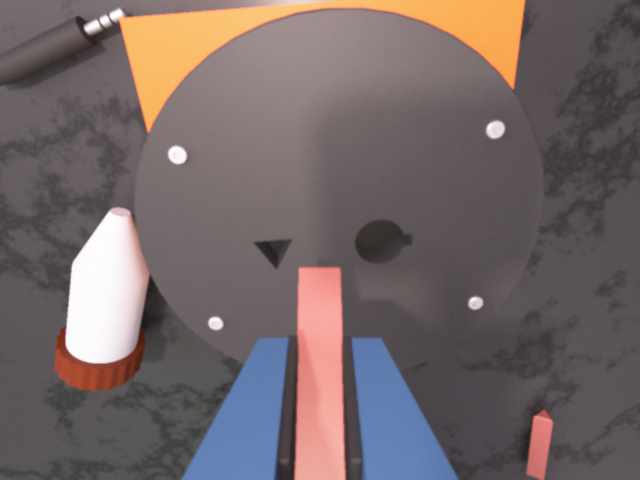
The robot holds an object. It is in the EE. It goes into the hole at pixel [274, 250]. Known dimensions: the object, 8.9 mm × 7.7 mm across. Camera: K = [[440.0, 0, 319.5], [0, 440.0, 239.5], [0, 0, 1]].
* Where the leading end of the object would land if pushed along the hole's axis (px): x=317, y=242
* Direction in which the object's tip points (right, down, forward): [-0.01, -0.86, 0.51]

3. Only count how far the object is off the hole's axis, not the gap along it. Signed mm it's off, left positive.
-10.9 mm

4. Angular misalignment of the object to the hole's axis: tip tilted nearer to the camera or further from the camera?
Nearer

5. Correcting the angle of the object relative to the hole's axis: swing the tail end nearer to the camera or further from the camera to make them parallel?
Nearer
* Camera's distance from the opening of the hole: 11.2 cm
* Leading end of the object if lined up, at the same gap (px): x=270, y=280

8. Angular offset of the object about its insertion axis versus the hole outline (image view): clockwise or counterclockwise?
clockwise

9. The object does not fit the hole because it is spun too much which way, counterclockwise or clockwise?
clockwise

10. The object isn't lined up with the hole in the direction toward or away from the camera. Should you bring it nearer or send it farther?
Farther

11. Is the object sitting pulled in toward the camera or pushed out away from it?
Pulled in toward the camera, 2.7 mm.
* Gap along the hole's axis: 13.7 mm
